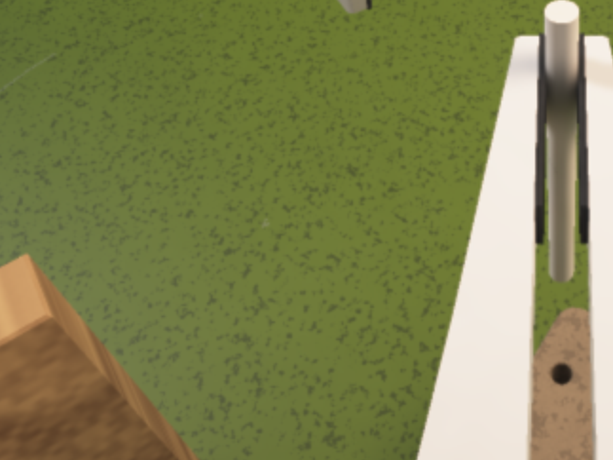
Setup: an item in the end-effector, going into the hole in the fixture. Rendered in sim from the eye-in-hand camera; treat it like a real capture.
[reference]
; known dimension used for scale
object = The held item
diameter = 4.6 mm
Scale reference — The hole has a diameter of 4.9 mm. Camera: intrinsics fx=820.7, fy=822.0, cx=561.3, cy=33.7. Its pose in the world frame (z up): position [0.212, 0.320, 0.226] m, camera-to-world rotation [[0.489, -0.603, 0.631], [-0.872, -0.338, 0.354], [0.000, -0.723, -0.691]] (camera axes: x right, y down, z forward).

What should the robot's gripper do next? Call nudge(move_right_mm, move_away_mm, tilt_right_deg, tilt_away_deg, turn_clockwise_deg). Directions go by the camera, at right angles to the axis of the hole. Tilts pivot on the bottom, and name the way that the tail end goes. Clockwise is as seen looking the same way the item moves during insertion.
nudge(0.0, 0.0, 0, 0, 0)

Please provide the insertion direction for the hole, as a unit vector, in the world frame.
[0.00, 0.00, -1.00]

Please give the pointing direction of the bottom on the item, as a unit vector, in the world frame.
[0.00, 0.00, -1.00]

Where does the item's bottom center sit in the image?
(561, 271)

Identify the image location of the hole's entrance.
(561, 373)

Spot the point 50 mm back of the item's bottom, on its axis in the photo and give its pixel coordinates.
(561, 97)

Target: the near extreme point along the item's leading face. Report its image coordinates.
(561, 282)

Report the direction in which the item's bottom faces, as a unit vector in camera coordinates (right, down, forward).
[0.00, 0.72, 0.69]

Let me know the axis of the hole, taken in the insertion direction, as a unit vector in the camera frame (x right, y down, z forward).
[0.00, 0.72, 0.69]

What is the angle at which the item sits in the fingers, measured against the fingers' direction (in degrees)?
91°

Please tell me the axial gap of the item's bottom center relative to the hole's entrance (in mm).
45 mm

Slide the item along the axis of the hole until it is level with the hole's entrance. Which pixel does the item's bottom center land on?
(561, 373)

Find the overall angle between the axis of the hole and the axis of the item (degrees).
0°
